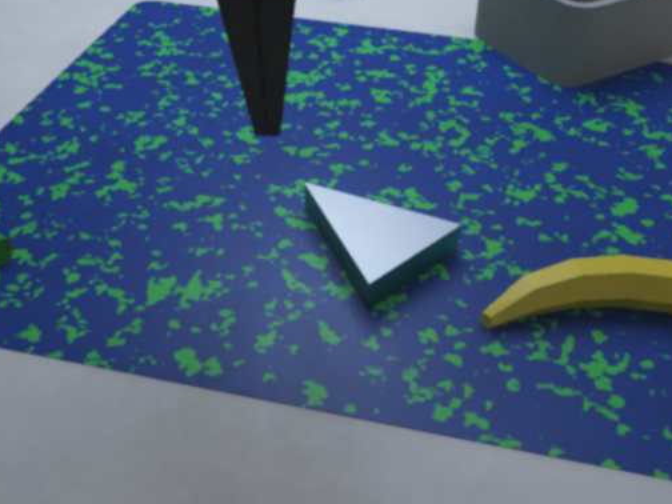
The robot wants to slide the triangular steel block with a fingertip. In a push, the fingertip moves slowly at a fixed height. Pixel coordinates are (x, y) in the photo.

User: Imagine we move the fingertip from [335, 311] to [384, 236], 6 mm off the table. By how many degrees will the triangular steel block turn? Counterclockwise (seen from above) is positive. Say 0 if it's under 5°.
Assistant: 32
